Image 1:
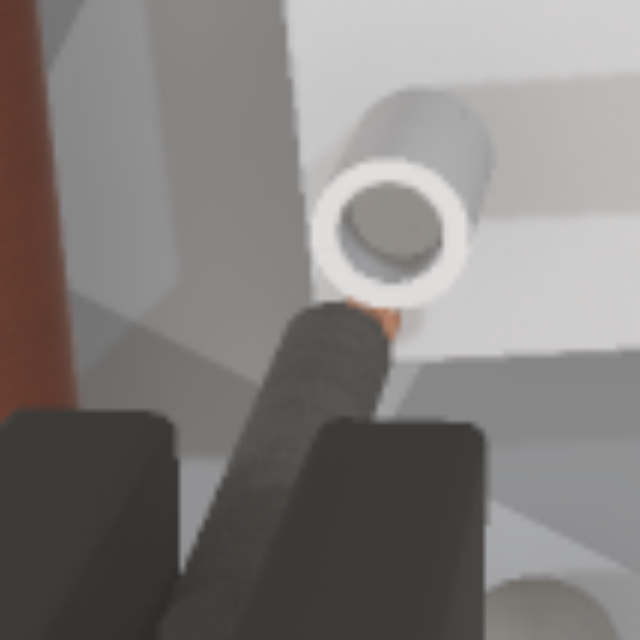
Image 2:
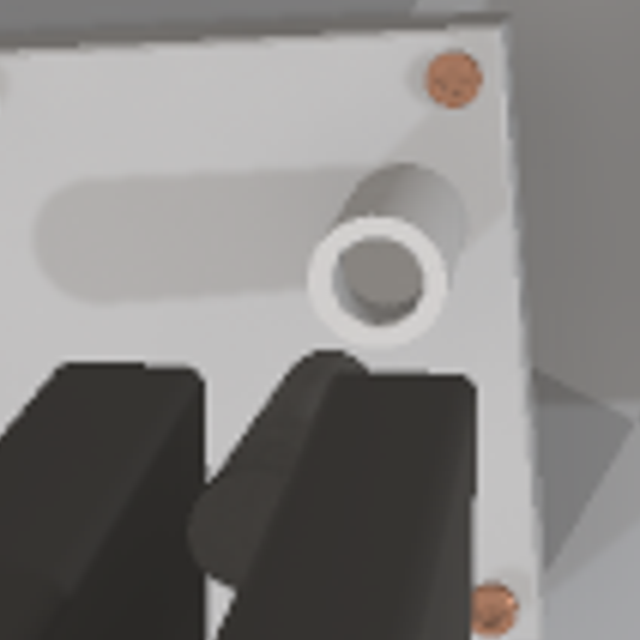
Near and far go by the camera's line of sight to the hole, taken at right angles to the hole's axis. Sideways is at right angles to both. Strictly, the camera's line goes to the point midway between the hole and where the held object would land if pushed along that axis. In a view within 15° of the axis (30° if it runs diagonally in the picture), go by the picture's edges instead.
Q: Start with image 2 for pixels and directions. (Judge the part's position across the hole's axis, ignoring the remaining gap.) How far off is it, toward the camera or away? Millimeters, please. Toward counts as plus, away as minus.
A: -1 mm
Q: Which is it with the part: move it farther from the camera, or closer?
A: Move it closer to the camera, 1 mm.
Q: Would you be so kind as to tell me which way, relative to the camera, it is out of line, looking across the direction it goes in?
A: Away from the camera
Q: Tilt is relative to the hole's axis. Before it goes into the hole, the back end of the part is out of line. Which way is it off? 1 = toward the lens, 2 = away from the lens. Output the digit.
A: 1
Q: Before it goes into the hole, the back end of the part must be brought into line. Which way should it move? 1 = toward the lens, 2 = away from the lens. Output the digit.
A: 2
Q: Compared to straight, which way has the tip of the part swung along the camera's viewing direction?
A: Away from the camera
